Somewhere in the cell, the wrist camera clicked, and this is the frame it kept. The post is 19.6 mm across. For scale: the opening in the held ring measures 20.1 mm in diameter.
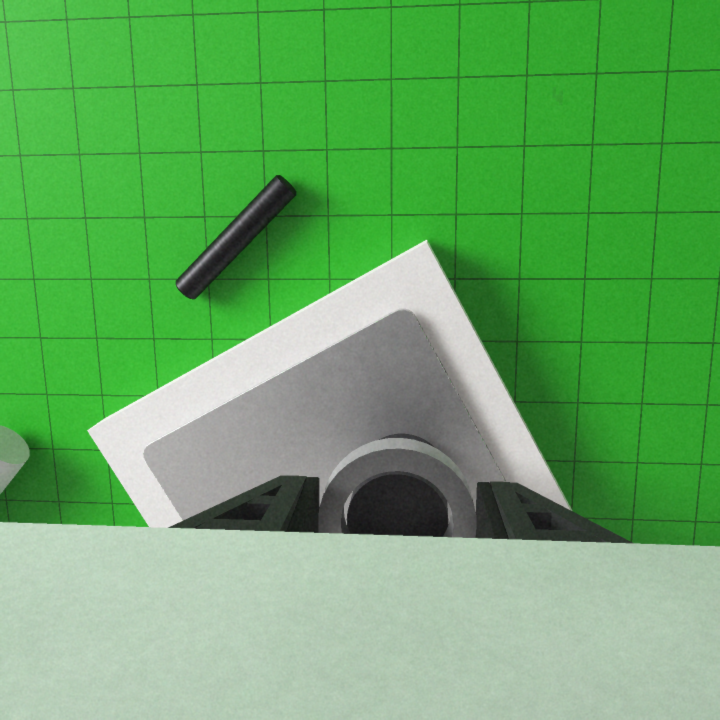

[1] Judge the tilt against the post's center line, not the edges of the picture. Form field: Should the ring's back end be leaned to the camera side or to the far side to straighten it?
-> The back end should be leaned 2.4° to the far side.
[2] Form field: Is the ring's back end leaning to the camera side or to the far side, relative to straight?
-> The back end leans 2.4° to the camera side.
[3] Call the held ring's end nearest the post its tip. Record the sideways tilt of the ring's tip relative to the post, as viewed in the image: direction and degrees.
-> Left, 2.1°
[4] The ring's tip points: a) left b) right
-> a
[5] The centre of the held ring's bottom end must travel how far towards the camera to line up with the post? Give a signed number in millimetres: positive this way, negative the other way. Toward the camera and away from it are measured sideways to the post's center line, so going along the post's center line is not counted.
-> -3
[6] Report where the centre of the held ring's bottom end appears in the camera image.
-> [397, 509]
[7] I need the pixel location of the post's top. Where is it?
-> [397, 522]
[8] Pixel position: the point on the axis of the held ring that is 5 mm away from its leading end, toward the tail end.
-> [396, 520]
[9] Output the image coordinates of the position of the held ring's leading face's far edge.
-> [389, 579]
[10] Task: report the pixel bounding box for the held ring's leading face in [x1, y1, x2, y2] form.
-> [322, 437, 472, 579]
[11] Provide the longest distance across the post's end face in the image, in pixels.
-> 102 px
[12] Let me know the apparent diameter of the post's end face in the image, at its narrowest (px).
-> 93 px
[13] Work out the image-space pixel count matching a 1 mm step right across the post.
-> 5.2
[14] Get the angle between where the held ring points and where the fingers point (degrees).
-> 0.0 degrees
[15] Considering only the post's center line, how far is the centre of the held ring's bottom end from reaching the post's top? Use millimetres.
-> 2 mm
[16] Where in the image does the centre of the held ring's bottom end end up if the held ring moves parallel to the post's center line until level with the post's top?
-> [397, 505]
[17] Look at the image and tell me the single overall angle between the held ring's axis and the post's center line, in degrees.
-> 3.2 degrees
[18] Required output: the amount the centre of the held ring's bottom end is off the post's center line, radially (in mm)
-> 3 mm
